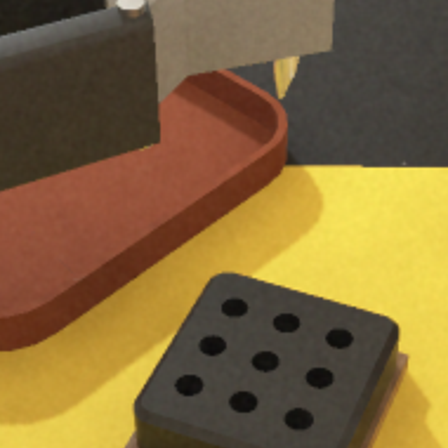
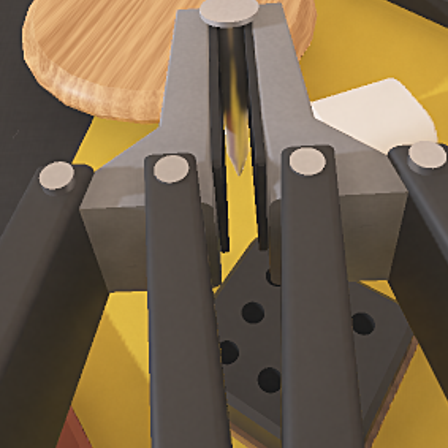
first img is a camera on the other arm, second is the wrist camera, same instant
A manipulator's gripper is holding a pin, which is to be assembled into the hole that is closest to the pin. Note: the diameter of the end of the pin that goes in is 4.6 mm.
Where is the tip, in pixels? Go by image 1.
(279, 98)

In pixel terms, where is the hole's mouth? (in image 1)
(286, 323)

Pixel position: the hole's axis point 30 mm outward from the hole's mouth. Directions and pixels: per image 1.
(289, 227)

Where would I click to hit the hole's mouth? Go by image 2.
(252, 312)

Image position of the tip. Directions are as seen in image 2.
(239, 175)

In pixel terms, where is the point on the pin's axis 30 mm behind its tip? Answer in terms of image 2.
(231, 53)

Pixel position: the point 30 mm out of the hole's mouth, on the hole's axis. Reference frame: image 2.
(249, 254)

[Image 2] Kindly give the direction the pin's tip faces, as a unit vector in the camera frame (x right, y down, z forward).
[0.08, 0.81, 0.58]

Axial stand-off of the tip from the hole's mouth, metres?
0.0641 m

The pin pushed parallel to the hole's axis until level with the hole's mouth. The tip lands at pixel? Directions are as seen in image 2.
(248, 320)

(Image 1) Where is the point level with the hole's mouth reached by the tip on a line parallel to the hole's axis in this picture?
(275, 320)

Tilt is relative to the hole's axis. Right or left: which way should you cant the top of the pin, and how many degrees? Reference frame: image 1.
Left, 7 degrees

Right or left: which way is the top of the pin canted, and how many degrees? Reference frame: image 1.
Right, 7 degrees

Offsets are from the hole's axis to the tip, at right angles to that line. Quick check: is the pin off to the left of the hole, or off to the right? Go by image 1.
It's off to the left.

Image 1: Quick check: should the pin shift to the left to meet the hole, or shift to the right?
It should shift to the right.

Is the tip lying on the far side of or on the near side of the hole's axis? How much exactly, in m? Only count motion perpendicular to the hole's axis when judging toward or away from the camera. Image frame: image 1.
Far side, 0.0007 m

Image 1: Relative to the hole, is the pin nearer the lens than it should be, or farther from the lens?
Farther

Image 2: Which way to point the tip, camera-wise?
Away from the camera.

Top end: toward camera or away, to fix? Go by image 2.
toward

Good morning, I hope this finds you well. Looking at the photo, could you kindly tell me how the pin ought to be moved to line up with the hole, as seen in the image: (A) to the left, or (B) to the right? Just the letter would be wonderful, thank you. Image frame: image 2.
B

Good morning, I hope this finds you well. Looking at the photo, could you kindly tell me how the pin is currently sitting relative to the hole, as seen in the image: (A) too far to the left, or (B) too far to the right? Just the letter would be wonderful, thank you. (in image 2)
A
